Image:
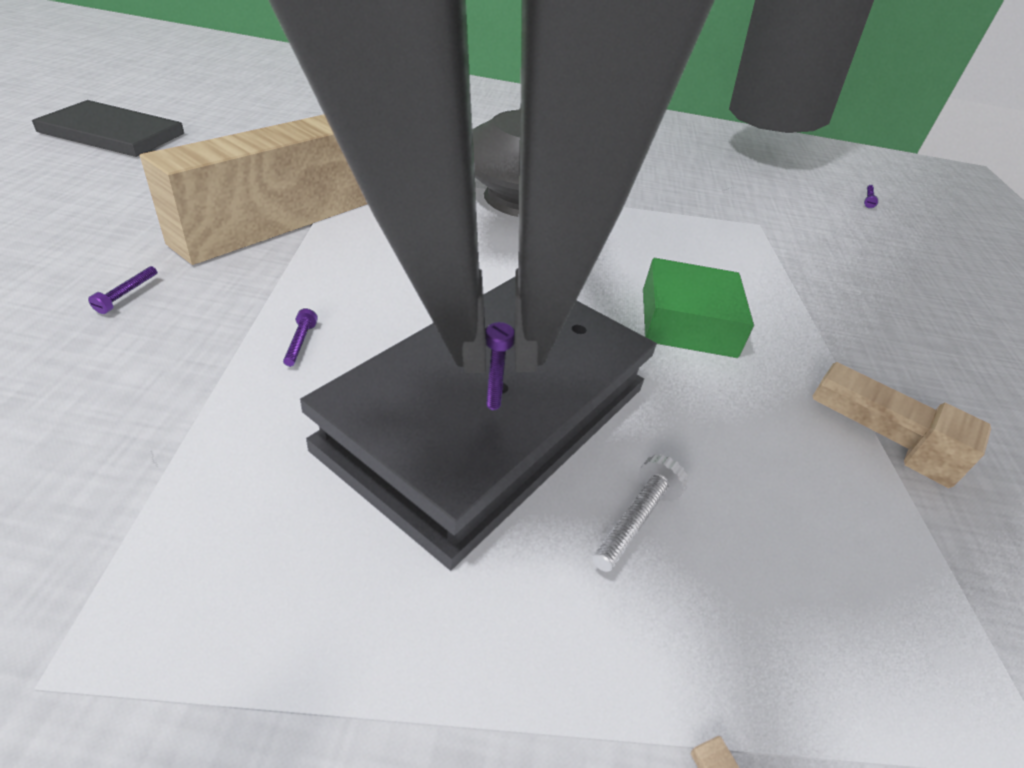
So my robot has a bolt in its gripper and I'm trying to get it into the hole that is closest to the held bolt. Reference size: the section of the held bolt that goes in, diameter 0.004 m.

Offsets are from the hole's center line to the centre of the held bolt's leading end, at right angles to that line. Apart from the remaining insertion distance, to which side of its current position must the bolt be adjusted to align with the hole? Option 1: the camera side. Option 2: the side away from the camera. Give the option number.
2
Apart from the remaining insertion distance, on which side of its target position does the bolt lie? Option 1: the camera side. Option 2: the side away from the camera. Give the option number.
1
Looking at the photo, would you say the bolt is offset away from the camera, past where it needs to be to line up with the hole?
No
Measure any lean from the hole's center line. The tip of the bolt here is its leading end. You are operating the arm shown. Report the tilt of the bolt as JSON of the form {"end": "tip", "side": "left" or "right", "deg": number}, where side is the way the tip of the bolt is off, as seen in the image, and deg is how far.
{"end": "tip", "side": "right", "deg": 2}
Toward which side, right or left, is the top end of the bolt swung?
left
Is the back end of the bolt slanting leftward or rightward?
It slants leftward.
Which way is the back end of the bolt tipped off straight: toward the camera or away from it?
The back end is tipped toward the camera.
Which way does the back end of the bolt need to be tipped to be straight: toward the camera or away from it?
The back end needs to be tipped away from the camera.
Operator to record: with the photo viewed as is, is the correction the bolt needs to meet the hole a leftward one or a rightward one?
Rightward
